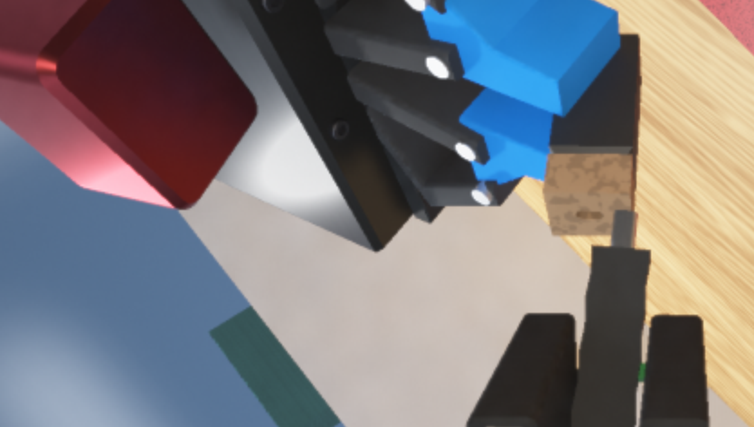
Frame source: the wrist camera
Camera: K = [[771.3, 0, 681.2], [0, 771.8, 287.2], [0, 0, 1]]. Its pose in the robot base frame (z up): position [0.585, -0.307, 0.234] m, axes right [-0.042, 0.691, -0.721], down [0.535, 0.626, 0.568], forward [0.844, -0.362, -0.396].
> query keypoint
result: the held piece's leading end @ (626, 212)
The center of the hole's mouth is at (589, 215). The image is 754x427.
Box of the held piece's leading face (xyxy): [613, 209, 638, 215]
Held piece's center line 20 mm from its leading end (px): (614, 323)
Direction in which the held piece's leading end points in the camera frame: [0.07, -0.94, 0.33]
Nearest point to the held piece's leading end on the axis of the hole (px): (588, 227)
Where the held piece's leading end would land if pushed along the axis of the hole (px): (626, 200)

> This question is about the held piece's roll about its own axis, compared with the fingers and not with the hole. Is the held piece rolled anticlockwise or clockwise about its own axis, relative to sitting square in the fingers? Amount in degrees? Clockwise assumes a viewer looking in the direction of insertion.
Can't tell exactly from this view: probably between 7° clockwise and 23° anticlockwise. A closer look or another angle would help.

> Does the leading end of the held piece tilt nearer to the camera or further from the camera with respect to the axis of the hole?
Nearer

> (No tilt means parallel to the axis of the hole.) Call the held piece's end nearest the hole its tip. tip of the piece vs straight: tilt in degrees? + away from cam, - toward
-13°

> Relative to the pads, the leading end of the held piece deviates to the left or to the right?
Right

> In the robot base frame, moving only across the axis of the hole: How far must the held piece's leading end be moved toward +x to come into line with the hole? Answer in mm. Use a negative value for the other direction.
4.6

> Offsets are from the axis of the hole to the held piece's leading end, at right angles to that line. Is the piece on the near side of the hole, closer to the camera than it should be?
Yes

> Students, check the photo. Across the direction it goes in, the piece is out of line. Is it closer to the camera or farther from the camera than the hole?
Closer

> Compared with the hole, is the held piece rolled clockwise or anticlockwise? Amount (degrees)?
Unclear from this view: probably between 17° clockwise and 13° anticlockwise. A closer look or another angle would help.

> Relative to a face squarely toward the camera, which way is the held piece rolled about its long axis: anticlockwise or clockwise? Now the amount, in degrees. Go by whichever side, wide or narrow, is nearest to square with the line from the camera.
Hard to tell from this view: somewhere between 1° clockwise and 28° anticlockwise. I'd look again from closer, or from another side.

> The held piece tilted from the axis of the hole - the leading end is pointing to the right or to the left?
Right

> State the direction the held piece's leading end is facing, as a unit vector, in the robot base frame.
[-0.22, -0.66, -0.72]

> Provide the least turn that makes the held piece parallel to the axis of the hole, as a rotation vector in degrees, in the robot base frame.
[-3, -9, 9]

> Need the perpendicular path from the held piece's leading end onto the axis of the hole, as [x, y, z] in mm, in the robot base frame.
[4.6, -4.7, 4.8]
